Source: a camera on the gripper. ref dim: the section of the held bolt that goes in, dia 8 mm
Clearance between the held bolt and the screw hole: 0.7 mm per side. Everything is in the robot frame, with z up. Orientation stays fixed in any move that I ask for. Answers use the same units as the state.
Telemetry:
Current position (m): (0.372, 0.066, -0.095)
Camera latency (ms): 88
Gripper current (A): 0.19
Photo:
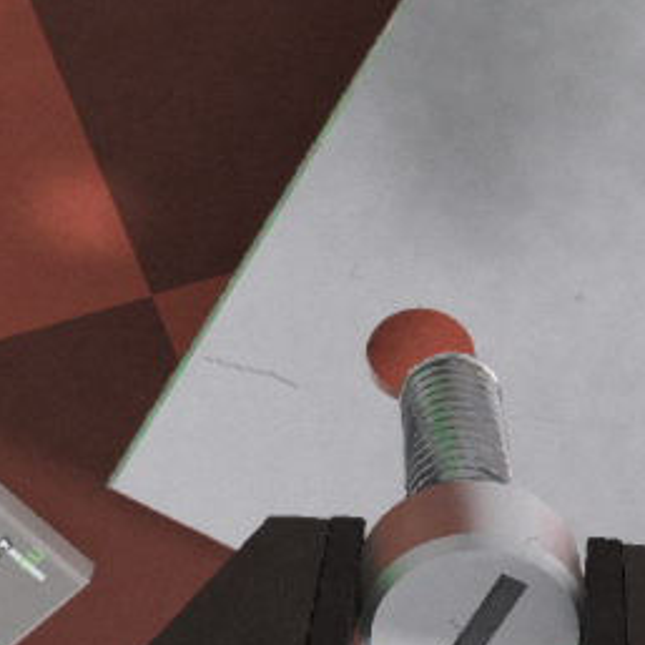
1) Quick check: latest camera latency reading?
88 ms

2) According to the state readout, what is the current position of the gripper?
(0.372, 0.066, -0.095)

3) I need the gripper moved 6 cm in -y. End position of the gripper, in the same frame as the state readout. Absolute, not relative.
(0.372, 0.006, -0.095)
